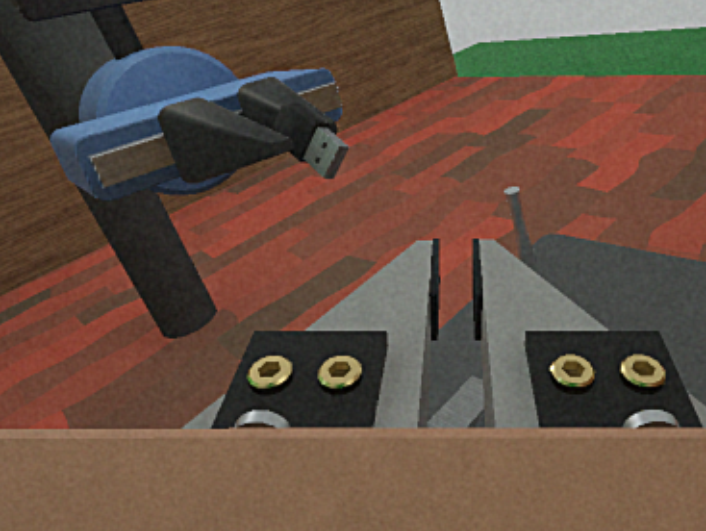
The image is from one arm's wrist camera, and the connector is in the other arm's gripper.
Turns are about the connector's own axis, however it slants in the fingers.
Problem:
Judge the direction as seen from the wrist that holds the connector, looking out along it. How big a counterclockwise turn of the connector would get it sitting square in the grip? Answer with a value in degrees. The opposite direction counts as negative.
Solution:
-29.2
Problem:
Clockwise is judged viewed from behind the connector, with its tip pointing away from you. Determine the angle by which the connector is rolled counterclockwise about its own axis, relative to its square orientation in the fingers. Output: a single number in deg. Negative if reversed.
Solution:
29.2
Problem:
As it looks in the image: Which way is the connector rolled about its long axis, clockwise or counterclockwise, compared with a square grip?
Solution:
Clockwise
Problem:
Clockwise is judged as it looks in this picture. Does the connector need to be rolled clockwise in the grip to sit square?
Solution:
No
